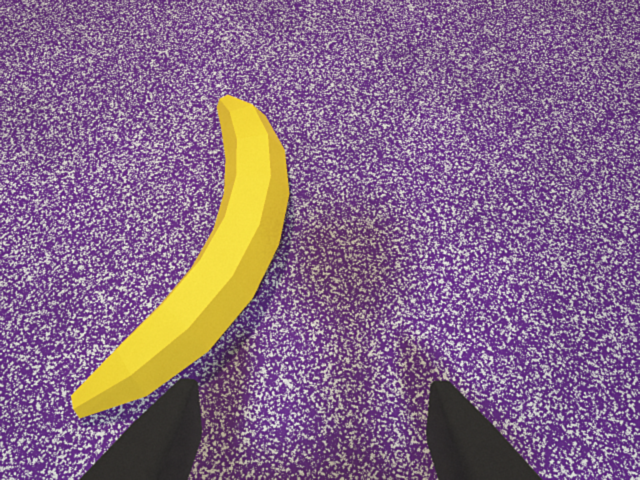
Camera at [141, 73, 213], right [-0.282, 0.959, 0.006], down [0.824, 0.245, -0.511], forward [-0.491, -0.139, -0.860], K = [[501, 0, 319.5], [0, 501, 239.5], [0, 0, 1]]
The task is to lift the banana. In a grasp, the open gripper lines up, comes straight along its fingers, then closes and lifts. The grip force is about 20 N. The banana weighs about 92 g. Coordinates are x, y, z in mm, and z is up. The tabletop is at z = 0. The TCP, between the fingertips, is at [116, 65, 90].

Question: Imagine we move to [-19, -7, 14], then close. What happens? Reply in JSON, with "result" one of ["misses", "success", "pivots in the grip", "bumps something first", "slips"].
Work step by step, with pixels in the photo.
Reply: Open fingertips: [205, 143] and [308, 144]
Their height above the table: 14 mm
Way in: clear.
The fingers overlap it by 32 mm from their tips.
Width at the pads: 32 mm
Once gripped, the pads press on it about 10° from head-on.
Weight: about 92 g
Center of mass: [225, 233]
The pads can hold that.
Answer: {"result": "success"}
